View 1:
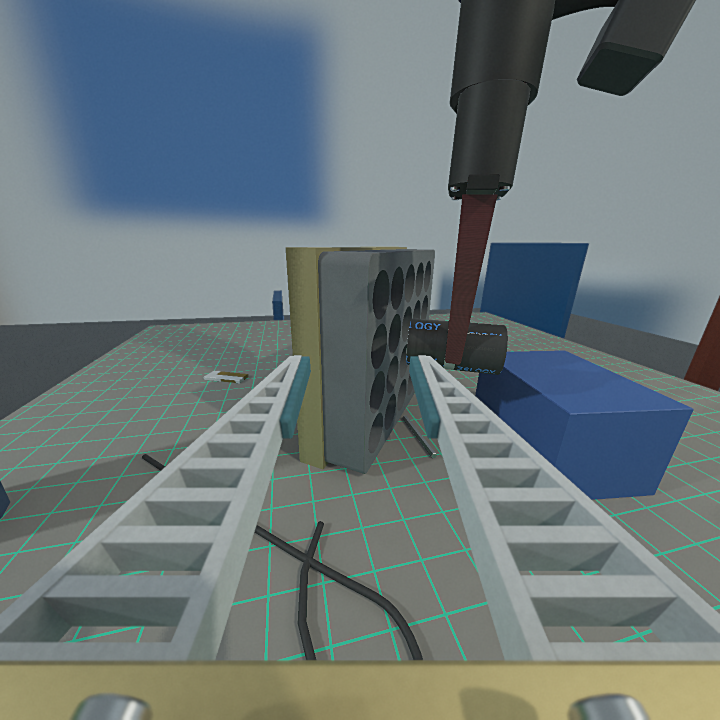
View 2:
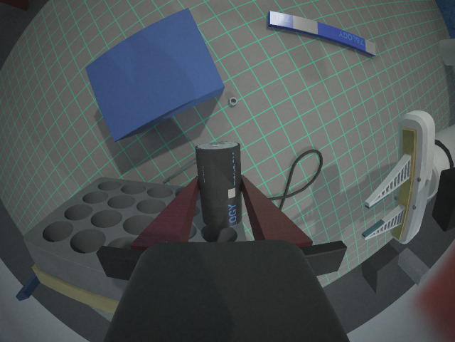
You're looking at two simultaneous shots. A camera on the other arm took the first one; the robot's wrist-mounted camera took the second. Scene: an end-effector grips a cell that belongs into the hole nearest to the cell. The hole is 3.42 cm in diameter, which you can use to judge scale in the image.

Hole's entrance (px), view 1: (379, 346)
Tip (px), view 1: (408, 341)
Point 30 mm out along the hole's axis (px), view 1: (419, 352)
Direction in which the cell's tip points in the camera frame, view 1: [-0.97, -0.11, 0.22]
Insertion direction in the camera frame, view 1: [-0.92, -0.16, 0.37]
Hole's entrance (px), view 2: (219, 233)
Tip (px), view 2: (222, 217)
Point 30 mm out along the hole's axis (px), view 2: (222, 205)
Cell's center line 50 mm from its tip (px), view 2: (218, 159)
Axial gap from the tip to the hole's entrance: 21.9 mm
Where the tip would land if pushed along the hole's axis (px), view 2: (219, 238)
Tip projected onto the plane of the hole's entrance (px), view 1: (379, 337)
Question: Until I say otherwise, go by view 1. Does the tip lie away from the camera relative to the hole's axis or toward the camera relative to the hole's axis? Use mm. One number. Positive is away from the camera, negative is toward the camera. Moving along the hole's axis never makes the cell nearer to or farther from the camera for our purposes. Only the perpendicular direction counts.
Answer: -2.7
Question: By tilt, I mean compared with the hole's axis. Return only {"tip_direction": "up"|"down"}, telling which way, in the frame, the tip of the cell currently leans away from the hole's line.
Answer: {"tip_direction": "down"}
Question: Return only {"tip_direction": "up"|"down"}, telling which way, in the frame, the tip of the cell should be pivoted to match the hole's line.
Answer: {"tip_direction": "up"}
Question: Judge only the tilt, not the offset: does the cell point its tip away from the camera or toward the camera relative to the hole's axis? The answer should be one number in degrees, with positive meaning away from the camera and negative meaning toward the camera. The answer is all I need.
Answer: -9
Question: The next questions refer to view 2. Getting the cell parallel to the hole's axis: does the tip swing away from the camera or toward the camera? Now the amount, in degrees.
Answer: Toward, 1°
